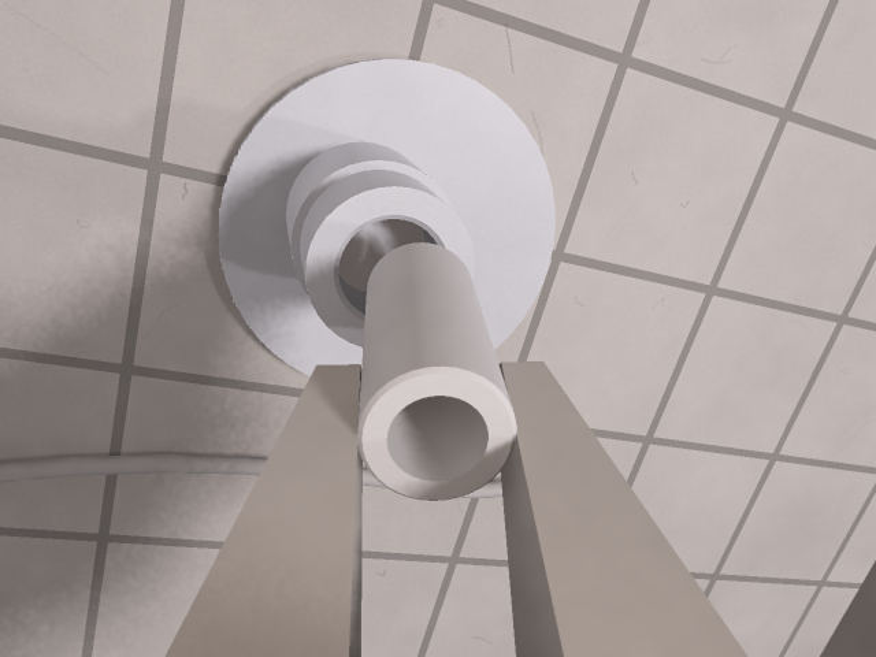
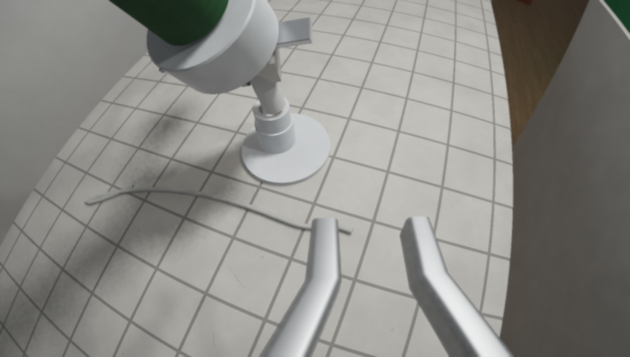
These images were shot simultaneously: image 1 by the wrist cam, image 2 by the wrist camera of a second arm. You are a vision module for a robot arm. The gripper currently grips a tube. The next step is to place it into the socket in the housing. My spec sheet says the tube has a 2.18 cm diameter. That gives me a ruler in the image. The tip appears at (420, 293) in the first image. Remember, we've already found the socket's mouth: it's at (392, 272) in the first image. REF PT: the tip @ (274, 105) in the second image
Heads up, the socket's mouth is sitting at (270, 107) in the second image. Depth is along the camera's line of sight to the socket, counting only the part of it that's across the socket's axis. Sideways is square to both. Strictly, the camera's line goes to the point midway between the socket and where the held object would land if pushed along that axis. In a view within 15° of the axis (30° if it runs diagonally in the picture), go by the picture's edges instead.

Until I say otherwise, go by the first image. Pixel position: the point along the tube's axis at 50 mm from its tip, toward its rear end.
(436, 428)
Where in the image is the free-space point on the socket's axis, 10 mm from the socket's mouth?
(401, 288)
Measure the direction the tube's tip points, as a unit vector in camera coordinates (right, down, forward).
[-0.07, -0.42, 0.90]
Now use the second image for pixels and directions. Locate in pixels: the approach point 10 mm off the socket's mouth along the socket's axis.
(269, 99)
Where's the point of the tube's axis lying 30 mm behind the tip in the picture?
(264, 82)
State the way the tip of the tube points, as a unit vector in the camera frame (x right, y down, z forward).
[0.22, 0.52, 0.83]
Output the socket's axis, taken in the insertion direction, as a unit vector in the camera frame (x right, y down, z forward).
[0.05, 0.55, 0.83]
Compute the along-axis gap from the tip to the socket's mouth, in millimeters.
5 mm
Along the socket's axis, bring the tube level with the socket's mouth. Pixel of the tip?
(275, 109)
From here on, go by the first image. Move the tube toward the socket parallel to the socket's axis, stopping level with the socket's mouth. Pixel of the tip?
(415, 285)
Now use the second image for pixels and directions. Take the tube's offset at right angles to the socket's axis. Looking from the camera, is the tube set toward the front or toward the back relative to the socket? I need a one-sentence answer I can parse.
It is set toward the front.
